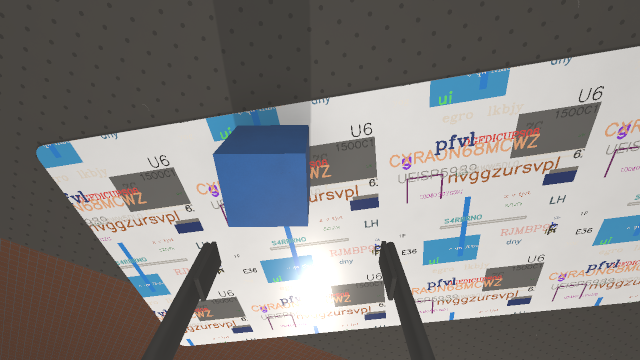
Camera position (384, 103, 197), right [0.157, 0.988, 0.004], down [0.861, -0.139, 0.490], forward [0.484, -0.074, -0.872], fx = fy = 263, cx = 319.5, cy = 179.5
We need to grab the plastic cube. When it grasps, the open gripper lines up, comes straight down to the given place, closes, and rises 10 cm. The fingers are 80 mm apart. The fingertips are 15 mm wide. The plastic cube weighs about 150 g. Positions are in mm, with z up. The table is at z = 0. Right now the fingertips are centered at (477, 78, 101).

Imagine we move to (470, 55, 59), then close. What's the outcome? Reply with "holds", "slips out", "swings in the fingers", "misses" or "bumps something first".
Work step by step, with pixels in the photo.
Open fingertips: (201, 200) and (328, 200)
Their height above the table: 59 mm
Way in: clear.
Between the pads: nothing. They close 4 mm short of it.
Answer: misses

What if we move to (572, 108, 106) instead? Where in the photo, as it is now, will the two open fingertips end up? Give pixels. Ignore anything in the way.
(310, 359) and (434, 358)

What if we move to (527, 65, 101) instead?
(226, 315) and (361, 315)

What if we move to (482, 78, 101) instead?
(222, 259) and (380, 258)

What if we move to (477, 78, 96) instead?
(222, 246) and (378, 245)

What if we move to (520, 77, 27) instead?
(265, 225) and (362, 224)

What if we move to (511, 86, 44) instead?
(270, 228) and (377, 228)

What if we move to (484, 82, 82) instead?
(241, 235) and (380, 235)

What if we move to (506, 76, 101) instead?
(234, 290) and (379, 290)
